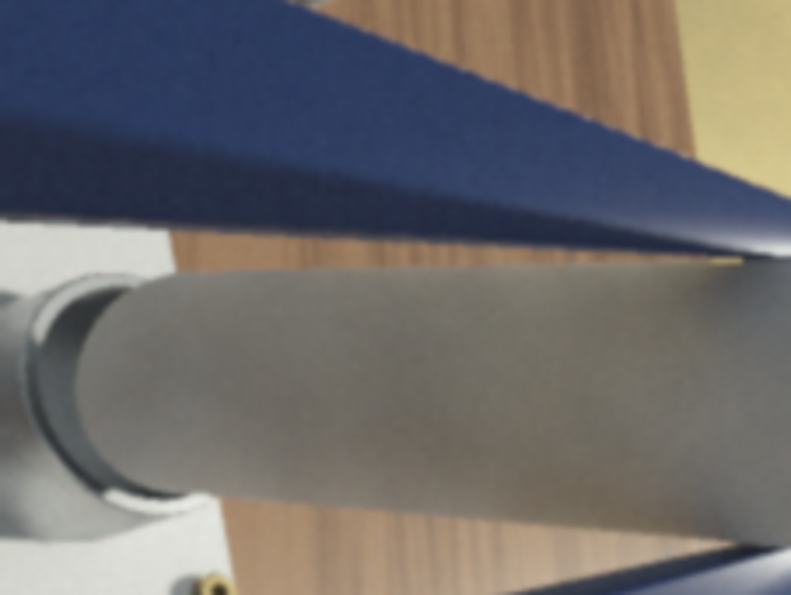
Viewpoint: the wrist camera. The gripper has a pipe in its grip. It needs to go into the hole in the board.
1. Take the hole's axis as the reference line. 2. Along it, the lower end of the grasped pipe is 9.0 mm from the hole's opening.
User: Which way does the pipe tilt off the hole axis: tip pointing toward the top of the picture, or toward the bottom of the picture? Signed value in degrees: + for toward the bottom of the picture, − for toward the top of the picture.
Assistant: -13
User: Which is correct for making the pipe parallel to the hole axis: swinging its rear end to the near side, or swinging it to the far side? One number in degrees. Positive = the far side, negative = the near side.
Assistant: +18
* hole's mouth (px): [147, 392]
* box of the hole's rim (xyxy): [38, 285, 241, 501]
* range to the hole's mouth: 22.8 cm
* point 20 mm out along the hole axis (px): [269, 350]
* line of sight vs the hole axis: 46°
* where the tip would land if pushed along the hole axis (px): [142, 400]
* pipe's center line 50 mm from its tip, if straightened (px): [519, 270]
